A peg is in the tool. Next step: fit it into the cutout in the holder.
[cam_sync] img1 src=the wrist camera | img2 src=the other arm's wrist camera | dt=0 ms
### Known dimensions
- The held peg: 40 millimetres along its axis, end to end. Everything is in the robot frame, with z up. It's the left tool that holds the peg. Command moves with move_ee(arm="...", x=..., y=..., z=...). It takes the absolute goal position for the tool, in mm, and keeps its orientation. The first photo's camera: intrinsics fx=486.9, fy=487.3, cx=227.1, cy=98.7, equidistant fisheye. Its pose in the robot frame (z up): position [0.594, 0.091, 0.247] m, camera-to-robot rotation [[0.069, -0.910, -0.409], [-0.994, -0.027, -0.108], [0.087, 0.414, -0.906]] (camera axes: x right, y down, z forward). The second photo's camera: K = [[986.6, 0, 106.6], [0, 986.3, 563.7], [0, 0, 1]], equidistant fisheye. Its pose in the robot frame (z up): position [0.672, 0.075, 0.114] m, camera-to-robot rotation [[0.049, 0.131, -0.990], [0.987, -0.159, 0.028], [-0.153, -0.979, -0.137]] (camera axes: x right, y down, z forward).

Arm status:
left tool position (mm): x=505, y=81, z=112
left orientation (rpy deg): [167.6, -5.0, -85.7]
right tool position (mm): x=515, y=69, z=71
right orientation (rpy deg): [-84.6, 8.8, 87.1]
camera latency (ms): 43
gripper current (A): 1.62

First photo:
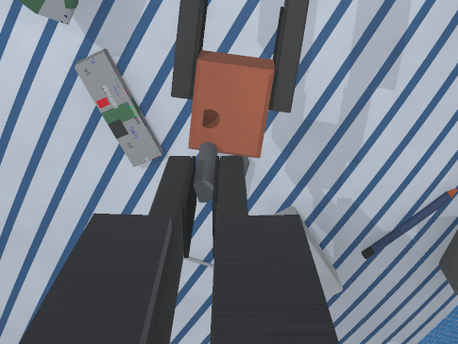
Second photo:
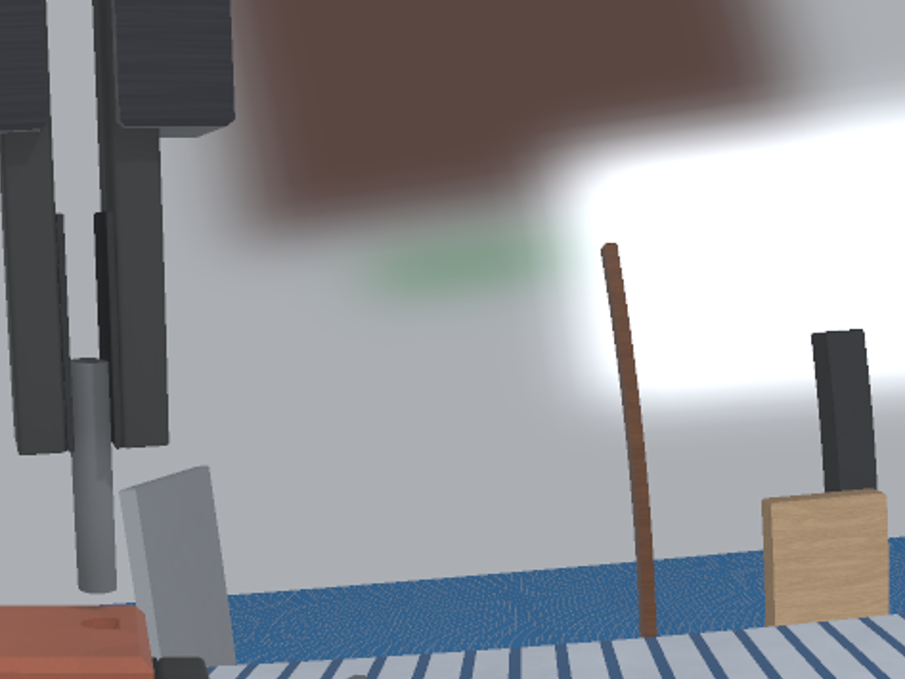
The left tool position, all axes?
x=505, y=81, z=112
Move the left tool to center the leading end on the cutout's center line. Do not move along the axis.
move_ee(arm="left", x=517, y=81, z=111)
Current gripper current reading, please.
1.62 A
